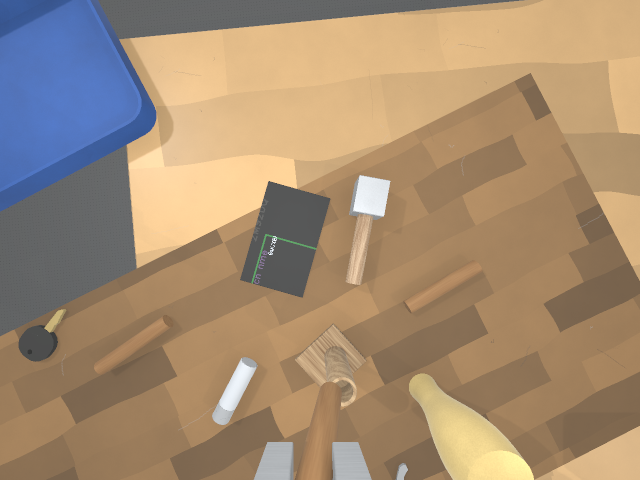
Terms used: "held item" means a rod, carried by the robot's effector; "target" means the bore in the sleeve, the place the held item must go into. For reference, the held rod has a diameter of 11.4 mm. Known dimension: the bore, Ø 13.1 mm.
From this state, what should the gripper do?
Swing the rod's back end 9° right, pivoting on its leading end. Shift the rod 6.7 mm right and 15.8 mm farther from the camera. Then push it straight in.
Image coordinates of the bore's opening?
(342, 392)
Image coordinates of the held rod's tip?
(330, 393)
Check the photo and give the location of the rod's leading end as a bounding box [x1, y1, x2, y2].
[319, 381, 341, 404]
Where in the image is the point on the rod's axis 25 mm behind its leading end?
(324, 423)
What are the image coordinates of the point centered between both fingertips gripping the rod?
(312, 470)
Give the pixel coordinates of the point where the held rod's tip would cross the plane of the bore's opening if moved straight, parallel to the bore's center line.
(327, 368)
